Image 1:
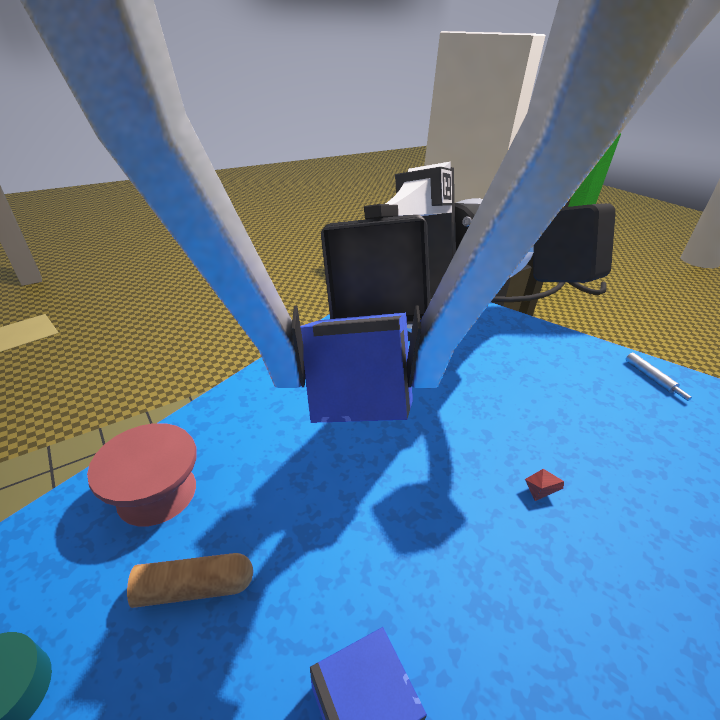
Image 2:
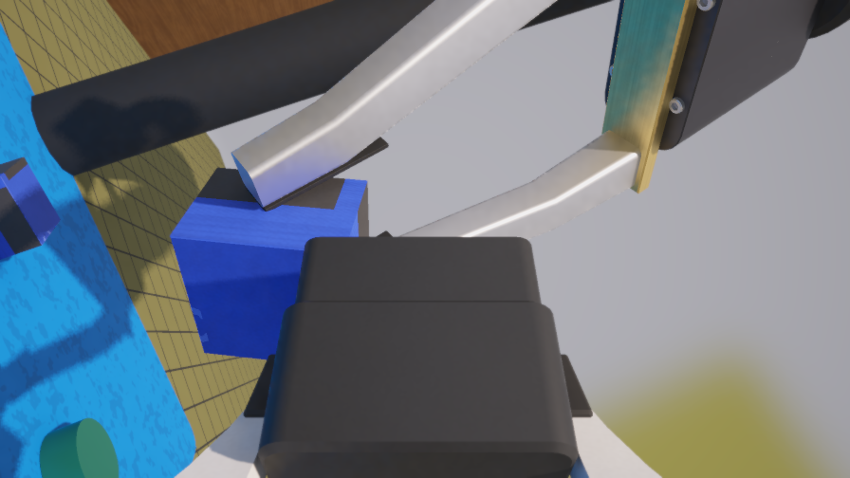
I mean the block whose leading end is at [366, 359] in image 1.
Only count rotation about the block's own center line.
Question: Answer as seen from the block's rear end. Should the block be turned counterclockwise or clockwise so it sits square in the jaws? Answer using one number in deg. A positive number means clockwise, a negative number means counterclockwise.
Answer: 6
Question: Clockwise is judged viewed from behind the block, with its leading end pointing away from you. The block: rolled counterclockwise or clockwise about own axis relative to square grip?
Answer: Counterclockwise
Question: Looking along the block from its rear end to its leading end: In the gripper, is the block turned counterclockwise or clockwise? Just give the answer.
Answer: Counterclockwise
